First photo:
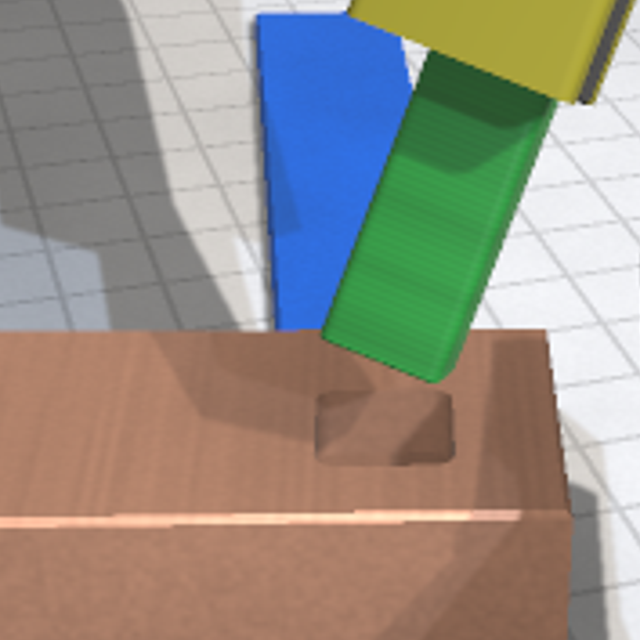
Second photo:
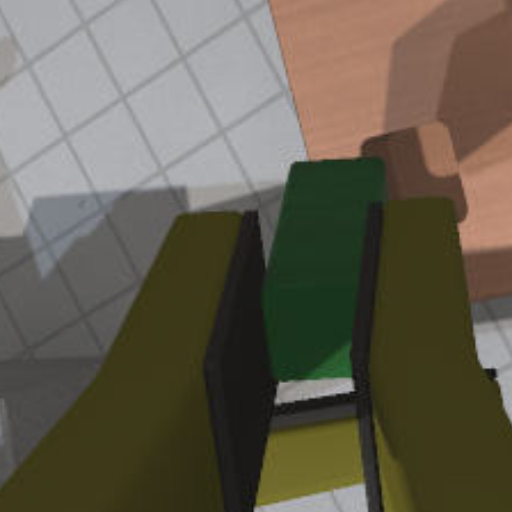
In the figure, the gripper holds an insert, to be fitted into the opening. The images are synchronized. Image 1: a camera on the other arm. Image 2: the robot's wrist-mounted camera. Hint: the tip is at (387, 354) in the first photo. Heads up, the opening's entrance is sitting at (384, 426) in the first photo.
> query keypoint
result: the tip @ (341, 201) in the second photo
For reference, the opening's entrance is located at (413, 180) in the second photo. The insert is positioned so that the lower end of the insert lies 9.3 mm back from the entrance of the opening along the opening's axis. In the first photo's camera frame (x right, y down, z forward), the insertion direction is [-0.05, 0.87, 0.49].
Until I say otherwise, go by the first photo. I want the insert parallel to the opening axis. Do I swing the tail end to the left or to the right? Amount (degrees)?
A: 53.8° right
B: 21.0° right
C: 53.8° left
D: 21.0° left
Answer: D
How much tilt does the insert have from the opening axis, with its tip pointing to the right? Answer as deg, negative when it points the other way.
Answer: -21.0
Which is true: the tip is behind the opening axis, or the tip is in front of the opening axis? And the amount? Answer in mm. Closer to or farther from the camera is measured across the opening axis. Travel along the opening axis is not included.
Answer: in front, 3.9 mm
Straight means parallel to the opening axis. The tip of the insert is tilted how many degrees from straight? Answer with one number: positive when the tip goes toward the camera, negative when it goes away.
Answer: +20.9°
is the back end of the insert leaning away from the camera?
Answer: yes
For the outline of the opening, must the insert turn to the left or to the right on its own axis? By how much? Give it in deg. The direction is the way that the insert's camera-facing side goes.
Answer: right, 14.6°
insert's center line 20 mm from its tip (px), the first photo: (479, 118)
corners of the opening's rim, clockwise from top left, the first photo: (316, 390), (451, 389), (456, 464), (313, 466)
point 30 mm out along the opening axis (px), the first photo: (383, 94)
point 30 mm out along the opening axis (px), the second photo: (267, 221)
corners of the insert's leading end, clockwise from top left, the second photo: (288, 161), (384, 154), (393, 240), (299, 247)
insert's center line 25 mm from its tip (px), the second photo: (324, 309)
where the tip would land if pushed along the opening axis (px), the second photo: (383, 189)
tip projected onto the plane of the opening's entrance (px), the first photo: (387, 453)
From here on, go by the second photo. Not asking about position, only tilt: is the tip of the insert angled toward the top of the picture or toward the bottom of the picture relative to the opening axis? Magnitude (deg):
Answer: up, 21.9°
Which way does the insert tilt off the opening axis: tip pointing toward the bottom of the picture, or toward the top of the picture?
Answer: up
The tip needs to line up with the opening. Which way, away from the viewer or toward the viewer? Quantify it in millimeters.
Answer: toward, 3.9 mm
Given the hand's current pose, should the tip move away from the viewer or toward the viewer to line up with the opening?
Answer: toward
